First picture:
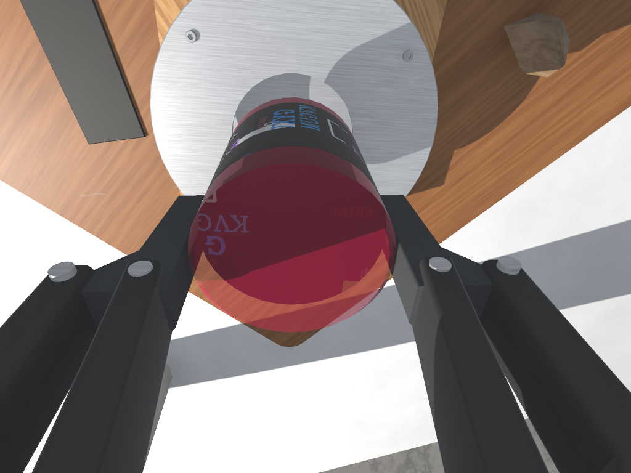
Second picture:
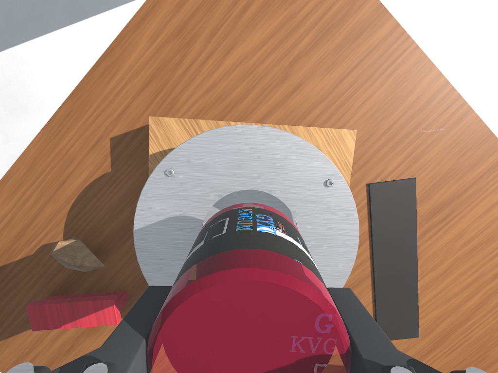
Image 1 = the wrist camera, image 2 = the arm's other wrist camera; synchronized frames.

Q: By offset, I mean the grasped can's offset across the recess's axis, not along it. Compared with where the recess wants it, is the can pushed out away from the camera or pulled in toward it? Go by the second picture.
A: Pulled in
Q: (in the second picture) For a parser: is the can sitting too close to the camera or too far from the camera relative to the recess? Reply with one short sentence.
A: It is too close to the camera.
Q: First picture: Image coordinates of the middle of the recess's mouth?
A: [293, 138]
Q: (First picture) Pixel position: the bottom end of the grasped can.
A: [293, 163]
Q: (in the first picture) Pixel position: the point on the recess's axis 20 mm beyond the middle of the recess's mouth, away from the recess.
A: [293, 154]
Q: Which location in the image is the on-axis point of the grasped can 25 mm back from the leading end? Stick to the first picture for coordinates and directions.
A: [293, 192]
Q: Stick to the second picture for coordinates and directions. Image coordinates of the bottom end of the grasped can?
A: [249, 254]
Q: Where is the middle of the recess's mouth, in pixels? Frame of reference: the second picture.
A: [249, 237]
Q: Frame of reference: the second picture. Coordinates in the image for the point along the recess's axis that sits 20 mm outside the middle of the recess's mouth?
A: [249, 252]
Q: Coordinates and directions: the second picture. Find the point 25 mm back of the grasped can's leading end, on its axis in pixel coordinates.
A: [249, 282]
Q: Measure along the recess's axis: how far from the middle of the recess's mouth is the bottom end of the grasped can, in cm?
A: 2.62 cm
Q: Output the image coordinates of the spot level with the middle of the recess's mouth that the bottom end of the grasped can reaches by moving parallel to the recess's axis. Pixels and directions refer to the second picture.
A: [249, 234]
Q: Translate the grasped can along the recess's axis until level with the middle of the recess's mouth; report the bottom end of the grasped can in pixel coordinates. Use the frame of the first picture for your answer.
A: [293, 141]
